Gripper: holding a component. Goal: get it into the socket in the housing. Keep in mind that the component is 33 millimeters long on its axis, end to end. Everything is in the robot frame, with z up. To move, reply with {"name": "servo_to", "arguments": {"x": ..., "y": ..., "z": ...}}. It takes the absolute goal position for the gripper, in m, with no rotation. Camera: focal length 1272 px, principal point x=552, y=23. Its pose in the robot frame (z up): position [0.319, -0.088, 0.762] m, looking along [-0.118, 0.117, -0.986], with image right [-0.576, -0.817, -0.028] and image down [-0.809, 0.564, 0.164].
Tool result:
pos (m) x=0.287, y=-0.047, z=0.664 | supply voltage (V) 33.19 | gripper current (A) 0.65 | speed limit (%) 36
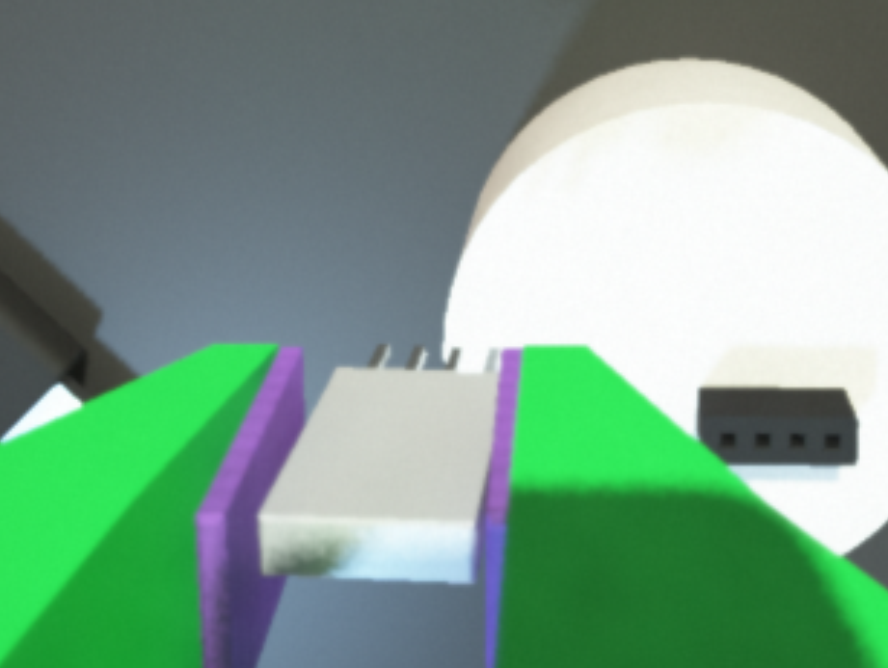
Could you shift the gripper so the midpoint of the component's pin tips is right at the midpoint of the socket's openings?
{"name": "servo_to", "arguments": {"x": 0.257, "y": -0.067, "z": 0.656}}
